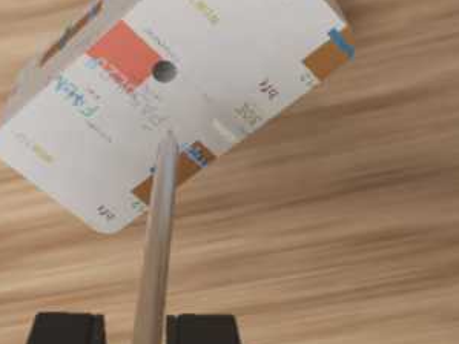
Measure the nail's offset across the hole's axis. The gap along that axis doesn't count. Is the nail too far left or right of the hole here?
right
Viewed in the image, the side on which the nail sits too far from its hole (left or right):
Right
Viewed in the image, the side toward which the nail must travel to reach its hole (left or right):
Left
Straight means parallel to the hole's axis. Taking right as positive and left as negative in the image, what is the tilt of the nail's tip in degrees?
3°
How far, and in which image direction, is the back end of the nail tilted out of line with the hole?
3° to the left
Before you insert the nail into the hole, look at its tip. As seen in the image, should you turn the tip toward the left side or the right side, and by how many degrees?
The left side, 3 degrees
